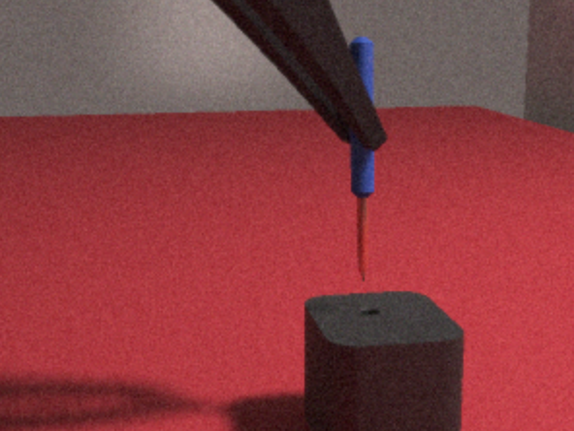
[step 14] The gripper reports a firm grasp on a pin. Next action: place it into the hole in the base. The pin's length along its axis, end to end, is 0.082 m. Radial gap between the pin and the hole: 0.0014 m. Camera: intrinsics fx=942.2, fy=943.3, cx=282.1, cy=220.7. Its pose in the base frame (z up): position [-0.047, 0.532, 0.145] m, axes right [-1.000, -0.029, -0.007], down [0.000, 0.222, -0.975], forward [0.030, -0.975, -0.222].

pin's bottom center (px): [363, 281]
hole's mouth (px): [369, 311]
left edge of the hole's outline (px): [359, 311]
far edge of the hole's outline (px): [369, 308]
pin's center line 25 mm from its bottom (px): [362, 208]
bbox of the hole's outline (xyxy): [359, 308, 379, 314]
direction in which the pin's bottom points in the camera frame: [0.01, 1.00, 0.07]
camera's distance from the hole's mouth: 32.8 cm
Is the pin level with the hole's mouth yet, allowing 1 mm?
no
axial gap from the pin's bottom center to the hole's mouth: 11 mm
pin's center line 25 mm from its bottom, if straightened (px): [364, 209]
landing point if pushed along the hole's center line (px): [362, 312]
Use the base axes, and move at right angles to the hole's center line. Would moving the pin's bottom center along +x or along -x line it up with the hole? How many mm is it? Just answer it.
2 mm -x
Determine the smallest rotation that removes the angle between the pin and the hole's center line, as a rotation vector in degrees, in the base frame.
[-9, -1, 0]
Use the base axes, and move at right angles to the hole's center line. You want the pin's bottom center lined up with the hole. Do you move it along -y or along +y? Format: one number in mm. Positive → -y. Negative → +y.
+1
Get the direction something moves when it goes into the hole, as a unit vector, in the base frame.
[0.00, 0.00, -1.00]
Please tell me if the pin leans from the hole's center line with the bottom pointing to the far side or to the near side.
near side
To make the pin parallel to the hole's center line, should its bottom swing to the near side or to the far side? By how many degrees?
8.8° to the far side
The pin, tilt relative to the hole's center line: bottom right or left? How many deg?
1.2° right
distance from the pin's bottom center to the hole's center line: 3 mm
